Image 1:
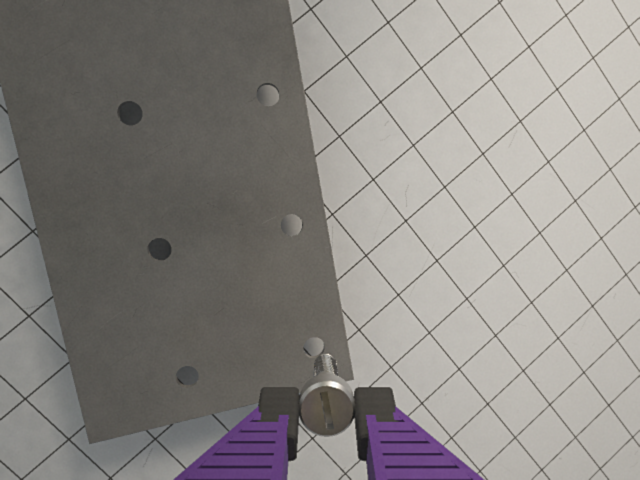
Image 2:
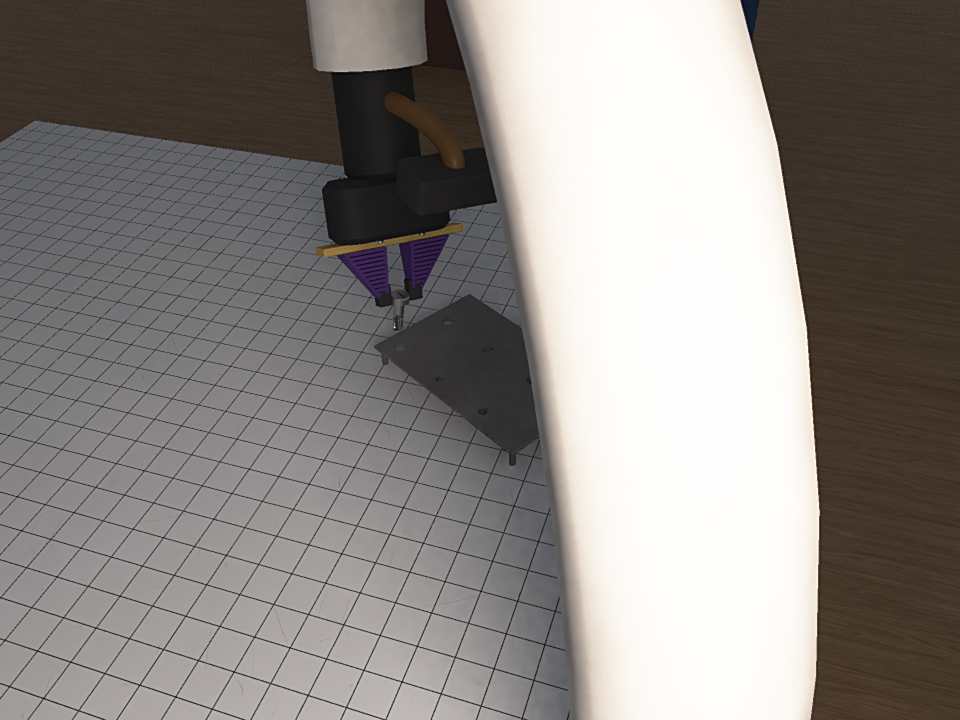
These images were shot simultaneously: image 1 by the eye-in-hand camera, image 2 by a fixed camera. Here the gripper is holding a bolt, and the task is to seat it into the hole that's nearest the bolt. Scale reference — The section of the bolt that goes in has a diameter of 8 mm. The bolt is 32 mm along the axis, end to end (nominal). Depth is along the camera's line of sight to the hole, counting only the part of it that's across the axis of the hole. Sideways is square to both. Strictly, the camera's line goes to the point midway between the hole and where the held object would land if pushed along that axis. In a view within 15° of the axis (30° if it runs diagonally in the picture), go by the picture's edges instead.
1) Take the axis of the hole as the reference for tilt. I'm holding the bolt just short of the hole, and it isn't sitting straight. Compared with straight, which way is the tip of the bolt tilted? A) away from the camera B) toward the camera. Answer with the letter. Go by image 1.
A

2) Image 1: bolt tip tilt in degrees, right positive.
8

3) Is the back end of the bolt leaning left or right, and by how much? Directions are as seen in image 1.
Left, 8°

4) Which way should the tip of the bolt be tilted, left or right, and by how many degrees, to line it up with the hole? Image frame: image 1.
Left, 8 degrees

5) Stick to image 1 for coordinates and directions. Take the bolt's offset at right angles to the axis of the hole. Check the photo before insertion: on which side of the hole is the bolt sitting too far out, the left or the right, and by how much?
The right, 1 mm

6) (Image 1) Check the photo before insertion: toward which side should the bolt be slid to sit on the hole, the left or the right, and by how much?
The left, 1 mm

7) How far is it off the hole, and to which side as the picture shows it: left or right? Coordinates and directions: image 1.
1 mm to the right
